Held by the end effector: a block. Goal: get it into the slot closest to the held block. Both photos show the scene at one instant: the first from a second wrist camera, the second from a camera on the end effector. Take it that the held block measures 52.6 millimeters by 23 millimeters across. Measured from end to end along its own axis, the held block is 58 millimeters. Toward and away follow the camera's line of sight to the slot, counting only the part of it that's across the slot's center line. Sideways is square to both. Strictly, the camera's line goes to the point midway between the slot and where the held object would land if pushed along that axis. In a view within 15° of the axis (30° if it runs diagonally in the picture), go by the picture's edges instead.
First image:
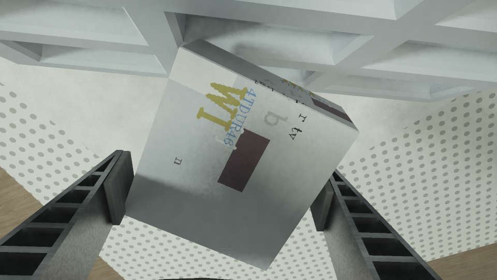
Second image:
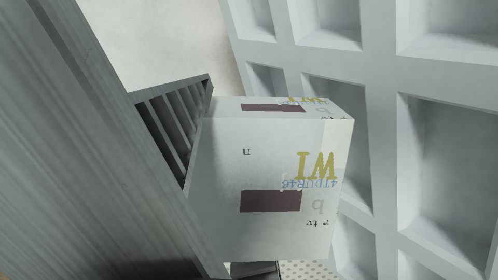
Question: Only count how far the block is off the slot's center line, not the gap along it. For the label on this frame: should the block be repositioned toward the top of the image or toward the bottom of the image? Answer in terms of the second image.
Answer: Top

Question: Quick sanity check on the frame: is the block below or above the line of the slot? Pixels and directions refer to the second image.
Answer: Below

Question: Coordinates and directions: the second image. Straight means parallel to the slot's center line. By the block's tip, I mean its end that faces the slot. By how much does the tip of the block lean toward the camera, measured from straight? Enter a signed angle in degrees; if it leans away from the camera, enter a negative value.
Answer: 6°

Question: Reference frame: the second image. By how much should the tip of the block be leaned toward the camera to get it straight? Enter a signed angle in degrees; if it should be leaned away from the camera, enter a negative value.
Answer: -6°

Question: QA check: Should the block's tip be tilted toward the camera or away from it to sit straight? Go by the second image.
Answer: The tip should be tilted 6° away from the camera.

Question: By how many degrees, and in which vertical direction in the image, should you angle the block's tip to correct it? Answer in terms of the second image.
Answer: 34° up

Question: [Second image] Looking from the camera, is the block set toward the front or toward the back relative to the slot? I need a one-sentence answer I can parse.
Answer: It is set toward the front.

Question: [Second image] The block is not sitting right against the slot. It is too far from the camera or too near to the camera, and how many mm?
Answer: Too near to the camera, by 3.5 mm.

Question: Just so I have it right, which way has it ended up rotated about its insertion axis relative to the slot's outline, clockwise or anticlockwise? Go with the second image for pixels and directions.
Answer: Anticlockwise

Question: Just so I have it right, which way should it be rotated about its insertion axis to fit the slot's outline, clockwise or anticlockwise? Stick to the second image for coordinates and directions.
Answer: Clockwise
